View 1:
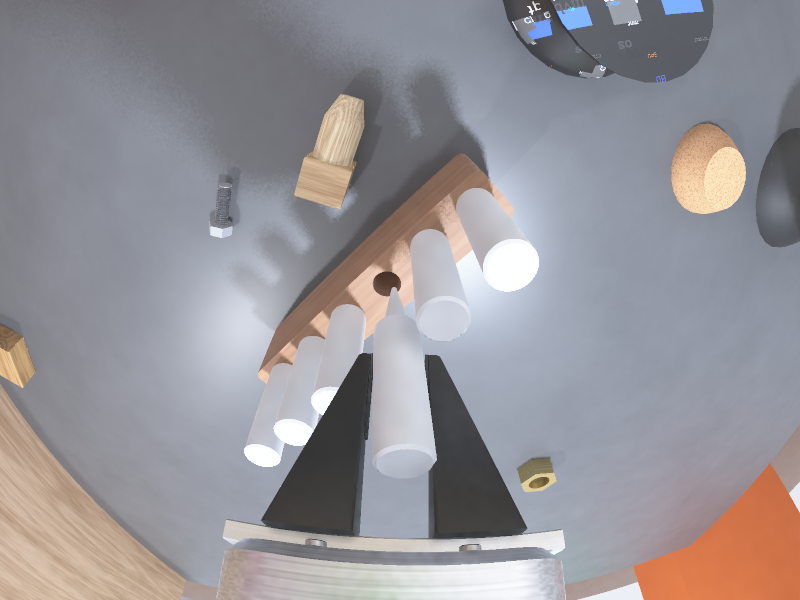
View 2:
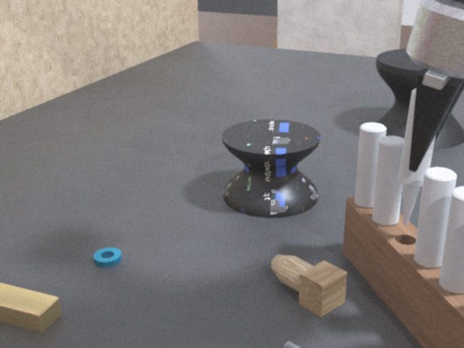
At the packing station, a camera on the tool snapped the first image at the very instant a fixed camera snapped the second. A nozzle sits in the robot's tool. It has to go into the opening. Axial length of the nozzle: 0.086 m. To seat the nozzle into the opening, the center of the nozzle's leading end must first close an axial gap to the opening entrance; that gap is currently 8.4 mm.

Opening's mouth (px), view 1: [386, 284]
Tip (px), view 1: [394, 289]
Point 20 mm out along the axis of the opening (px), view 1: [386, 307]
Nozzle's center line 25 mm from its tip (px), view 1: [396, 324]
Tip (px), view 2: [405, 224]
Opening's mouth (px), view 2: [405, 239]
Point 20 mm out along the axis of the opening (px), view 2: [408, 211]
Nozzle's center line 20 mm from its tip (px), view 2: [409, 195]
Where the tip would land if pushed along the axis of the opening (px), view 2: [403, 236]
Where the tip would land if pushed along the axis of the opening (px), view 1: [394, 279]
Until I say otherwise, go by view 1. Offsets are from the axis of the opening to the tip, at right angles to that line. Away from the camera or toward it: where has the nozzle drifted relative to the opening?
Toward it
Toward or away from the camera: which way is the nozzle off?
Toward the camera
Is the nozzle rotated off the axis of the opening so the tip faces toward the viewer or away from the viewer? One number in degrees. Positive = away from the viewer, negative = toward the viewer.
-2
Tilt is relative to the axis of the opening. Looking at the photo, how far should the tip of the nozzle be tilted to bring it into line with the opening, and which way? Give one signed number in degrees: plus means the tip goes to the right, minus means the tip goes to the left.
2°
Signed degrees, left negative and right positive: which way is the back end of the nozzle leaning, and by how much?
+2°
